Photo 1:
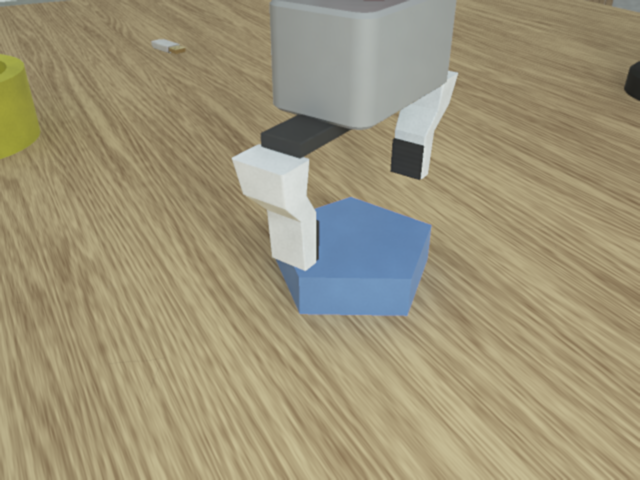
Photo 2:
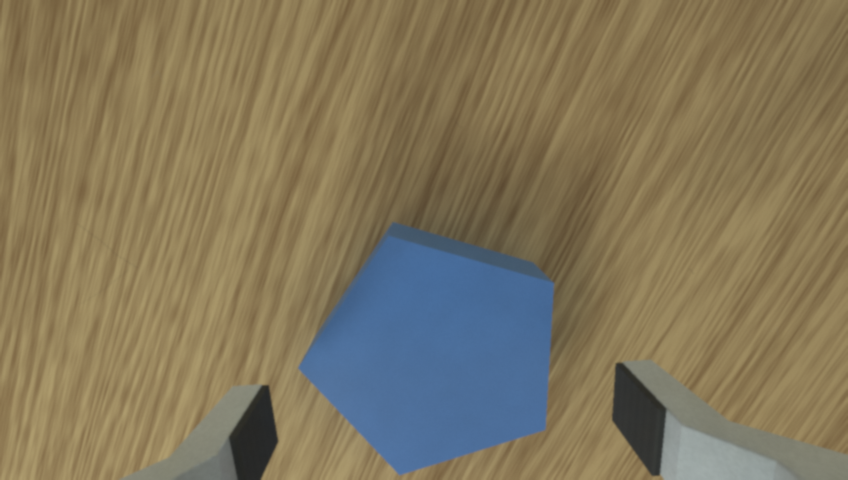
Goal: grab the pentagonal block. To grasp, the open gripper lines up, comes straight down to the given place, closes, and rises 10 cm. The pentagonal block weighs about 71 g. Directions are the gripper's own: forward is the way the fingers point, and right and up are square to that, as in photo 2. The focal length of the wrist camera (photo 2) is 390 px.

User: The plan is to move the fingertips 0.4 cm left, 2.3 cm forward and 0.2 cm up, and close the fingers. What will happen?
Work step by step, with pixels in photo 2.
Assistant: Open fingertips: [285, 358] and [563, 340]
Their height above the table: 1.2 cm
Way in: clear.
The fingers overlap it by 0.8 cm from their tips.
Width at the pads: 7.3 cm
Once gripped, the pads press on it head-on.
Weight: about 71 g
Center of mass: [435, 346], 0.3 cm horizontally from the middle of where it's gripped
The pads can hold that.
Answer: It's held firmly, and lifts cleanly.

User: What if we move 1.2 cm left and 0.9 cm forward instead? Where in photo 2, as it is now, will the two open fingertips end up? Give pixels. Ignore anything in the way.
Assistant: [242, 394] and [553, 374]
